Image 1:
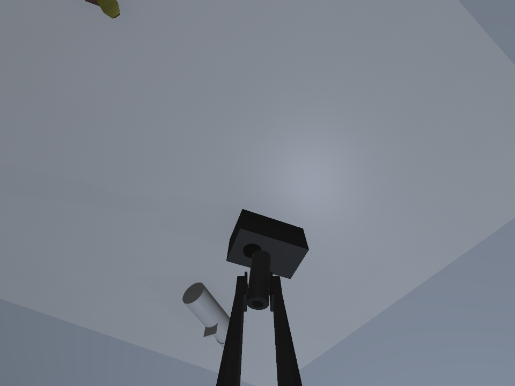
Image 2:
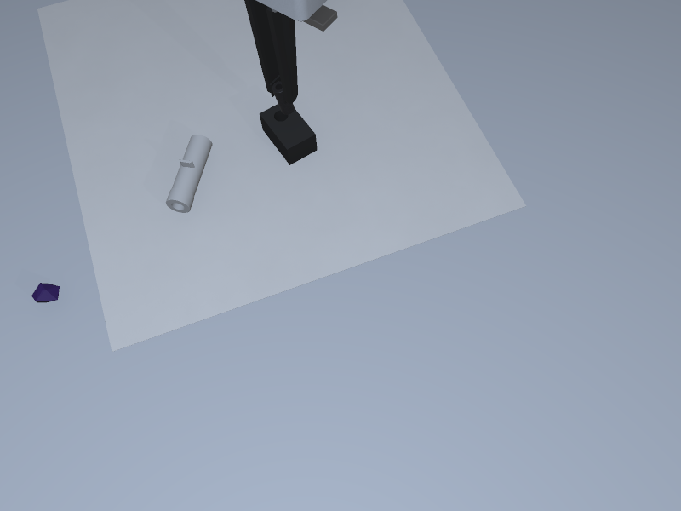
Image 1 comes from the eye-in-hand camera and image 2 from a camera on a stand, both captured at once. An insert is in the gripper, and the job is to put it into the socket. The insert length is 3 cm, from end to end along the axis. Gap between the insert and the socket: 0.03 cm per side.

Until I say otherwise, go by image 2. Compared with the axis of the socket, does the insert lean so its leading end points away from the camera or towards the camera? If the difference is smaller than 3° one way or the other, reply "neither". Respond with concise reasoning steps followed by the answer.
Leading end at (287, 109)
30 mm back along its center line: (278, 87)
If it were straight, that would be at (284, 85)
The difference has a component of 0.9 px towards the camera
At about 0.94 px/mm, that's 0.9 / 0.94 = 1.0 mm
Its rear end leans asin(1.0 / 30) = 2° that way, so its leading end points away from the camera
Answer: neither

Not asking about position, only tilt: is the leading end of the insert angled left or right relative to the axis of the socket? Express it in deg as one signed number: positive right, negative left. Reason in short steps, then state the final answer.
Leading end at (287, 109)
30 mm back along its center line: (278, 87)
If it were straight, that would be at (284, 85)
The difference has a component of 5.5 px left
At about 1.22 px/mm, that's 5.5 / 1.22 = 4.5 mm
Its rear end leans asin(4.5 / 30) = 9° that way, so its leading end points right
Answer: 9

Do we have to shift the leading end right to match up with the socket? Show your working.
Leading end at (287, 109), socket at (280, 115)
Gap along the axis ≈ 9.4 mm
Pushed straight in, it lands at (288, 116)
Its miss has a component of 7.8 px right
Scale that way ≈ 1.14 px/mm
Offset = 7.8 / 1.14 = 6.8 mm
Answer: no

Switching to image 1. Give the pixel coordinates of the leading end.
(261, 256)

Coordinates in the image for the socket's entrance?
(252, 250)

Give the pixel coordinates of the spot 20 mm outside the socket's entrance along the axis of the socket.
(251, 274)

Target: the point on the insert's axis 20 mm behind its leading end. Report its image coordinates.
(259, 286)

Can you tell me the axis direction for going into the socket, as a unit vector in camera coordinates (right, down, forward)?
[0.00, -0.47, 0.88]

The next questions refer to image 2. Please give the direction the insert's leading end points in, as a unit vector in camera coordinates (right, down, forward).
[0.16, 0.40, 0.90]

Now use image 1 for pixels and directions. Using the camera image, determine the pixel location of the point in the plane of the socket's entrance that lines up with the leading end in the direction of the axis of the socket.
(261, 246)
